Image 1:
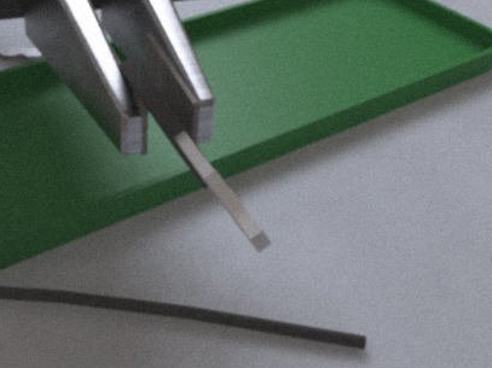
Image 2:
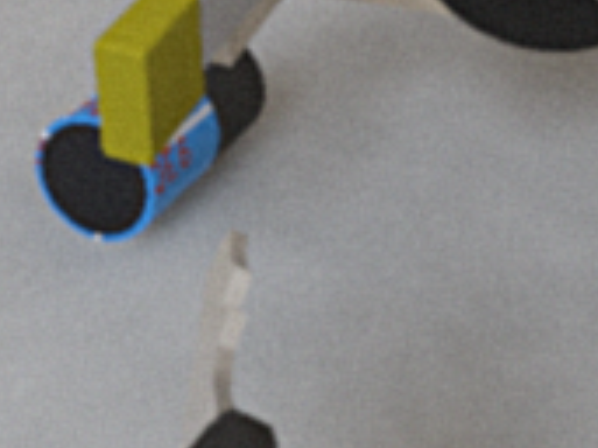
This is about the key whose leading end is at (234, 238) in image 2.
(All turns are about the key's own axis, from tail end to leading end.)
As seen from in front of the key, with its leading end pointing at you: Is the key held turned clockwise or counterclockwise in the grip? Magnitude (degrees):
30° counterclockwise
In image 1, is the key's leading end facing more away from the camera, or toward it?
toward
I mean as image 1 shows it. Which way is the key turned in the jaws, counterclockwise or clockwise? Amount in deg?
30° counterclockwise
